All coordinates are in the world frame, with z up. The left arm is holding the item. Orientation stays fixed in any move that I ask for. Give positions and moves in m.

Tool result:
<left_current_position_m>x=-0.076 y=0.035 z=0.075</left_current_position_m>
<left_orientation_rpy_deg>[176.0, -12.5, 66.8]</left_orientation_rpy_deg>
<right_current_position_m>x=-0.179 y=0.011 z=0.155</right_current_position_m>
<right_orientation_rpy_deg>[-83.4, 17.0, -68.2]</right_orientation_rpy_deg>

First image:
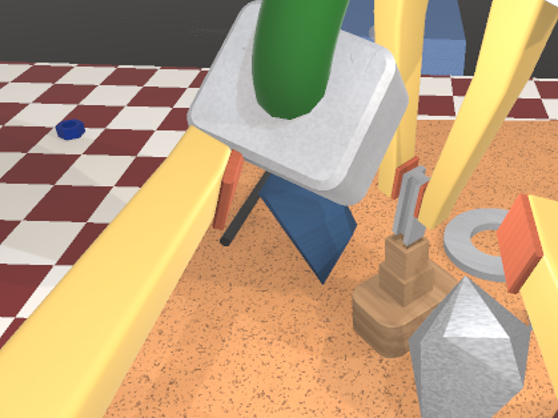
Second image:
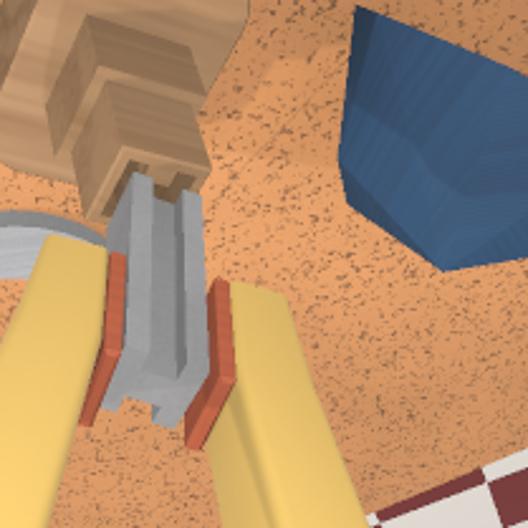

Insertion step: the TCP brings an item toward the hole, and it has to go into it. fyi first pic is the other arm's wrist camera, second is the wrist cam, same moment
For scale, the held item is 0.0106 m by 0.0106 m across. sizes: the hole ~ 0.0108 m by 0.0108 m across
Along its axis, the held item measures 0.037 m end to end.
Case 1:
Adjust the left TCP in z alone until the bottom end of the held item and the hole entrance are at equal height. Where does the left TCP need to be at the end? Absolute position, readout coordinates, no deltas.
x=-0.076 y=0.035 z=0.073
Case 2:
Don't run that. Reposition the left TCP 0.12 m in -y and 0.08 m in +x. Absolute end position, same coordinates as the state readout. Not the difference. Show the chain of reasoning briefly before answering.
Now at x=-0.076 y=0.035 z=0.075
Move by x=0.080 y=-0.120 z=0.000
x: -0.076 + 0.080 = 0.004
y: 0.035 - 0.120 = -0.085
z: 0.075 + 0.000 = 0.075
Final answer: x=0.004 y=-0.085 z=0.075
